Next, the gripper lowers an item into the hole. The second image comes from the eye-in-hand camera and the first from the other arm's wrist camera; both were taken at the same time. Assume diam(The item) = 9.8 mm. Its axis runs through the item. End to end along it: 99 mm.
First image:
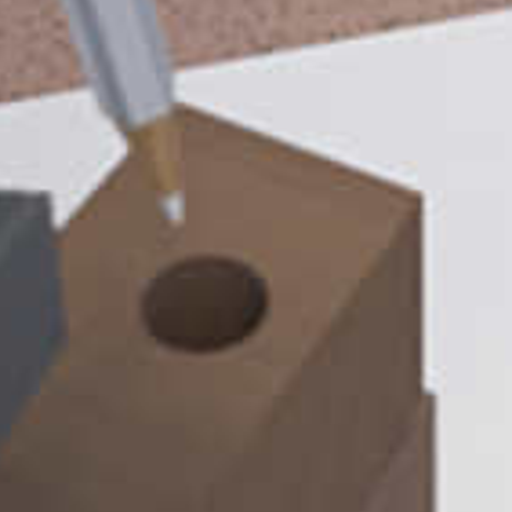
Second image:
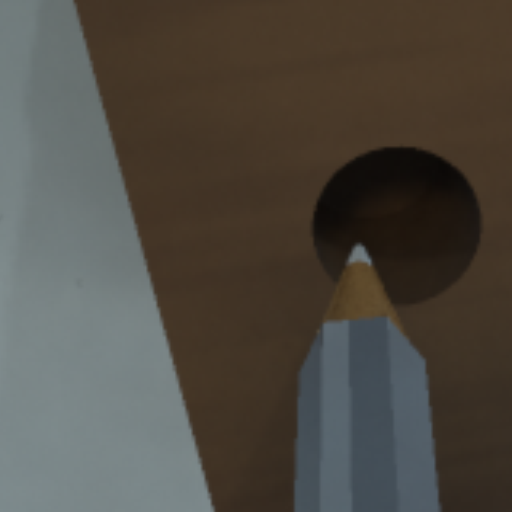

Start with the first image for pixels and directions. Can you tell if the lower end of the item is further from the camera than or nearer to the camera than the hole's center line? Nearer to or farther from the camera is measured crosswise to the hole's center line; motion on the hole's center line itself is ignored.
further
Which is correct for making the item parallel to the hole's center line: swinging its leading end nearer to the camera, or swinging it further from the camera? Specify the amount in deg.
further, 2°
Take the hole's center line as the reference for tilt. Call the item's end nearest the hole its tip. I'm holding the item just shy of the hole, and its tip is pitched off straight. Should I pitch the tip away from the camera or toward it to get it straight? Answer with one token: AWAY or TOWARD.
AWAY
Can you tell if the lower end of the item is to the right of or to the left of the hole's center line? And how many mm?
left, 1.7 mm
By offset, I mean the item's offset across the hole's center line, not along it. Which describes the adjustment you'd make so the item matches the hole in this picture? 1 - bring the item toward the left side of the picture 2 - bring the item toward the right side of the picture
2
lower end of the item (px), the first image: (178, 220)
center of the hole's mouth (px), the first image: (204, 303)
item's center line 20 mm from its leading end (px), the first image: (139, 99)
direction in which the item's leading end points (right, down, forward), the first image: [0.08, 0.67, 0.74]
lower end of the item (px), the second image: (359, 250)
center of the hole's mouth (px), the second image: (398, 228)
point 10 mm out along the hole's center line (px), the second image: (414, 271)
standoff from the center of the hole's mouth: 10.2 mm
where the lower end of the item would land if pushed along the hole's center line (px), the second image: (345, 207)
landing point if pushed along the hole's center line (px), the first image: (186, 274)
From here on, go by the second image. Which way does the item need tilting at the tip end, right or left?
Left
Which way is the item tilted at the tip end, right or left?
Right
